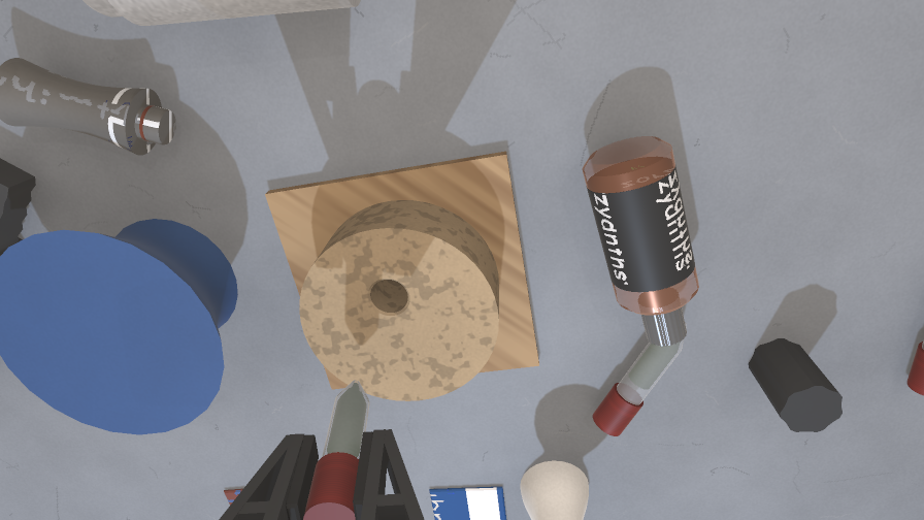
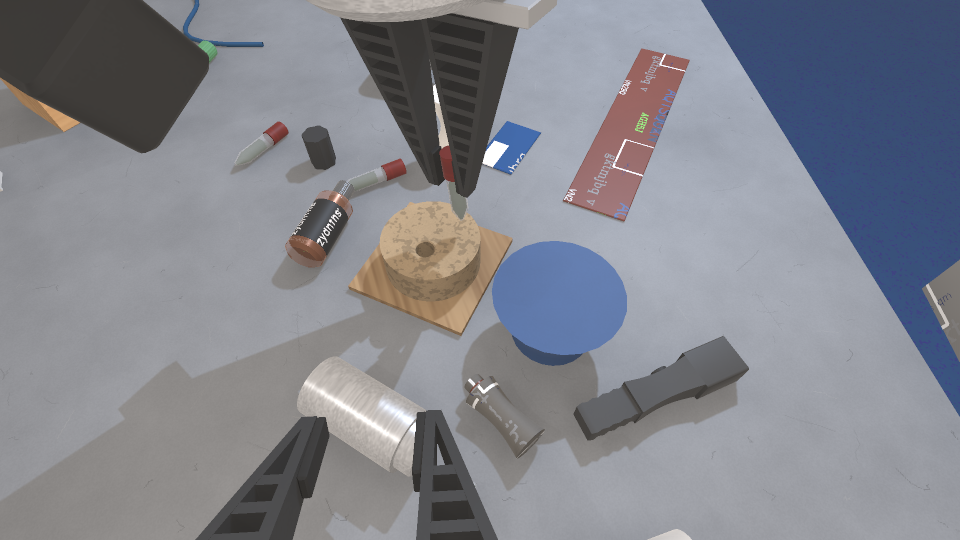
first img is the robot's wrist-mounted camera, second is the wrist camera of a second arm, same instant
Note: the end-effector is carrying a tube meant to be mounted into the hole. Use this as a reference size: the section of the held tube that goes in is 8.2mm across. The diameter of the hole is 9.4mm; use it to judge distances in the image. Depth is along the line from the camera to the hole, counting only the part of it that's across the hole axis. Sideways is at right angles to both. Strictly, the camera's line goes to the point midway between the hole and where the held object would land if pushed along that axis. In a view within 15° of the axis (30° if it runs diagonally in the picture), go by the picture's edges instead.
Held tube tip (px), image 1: (355, 383)
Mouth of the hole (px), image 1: (388, 297)
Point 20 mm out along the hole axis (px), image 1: (372, 342)
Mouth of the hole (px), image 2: (425, 248)
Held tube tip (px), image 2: (461, 219)
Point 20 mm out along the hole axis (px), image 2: (421, 222)
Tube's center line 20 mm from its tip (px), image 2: (456, 188)
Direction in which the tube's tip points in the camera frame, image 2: [0.09, 0.64, 0.76]
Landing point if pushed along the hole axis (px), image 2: (462, 230)
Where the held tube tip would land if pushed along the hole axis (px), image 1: (363, 363)
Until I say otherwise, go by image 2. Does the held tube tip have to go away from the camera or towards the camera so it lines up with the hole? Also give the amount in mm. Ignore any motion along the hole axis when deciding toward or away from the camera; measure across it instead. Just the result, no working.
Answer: 10 mm towards
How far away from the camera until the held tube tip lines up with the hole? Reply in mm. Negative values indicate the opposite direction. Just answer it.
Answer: -10
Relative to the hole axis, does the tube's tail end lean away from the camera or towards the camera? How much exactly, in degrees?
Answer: 5° away
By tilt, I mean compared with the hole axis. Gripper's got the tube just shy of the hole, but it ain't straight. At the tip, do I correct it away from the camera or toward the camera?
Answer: Away
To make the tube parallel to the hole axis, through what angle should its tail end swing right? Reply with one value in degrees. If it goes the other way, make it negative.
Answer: 4
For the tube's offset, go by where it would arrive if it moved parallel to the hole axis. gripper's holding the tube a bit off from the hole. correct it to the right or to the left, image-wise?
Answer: to the left
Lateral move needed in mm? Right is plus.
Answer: -19 mm
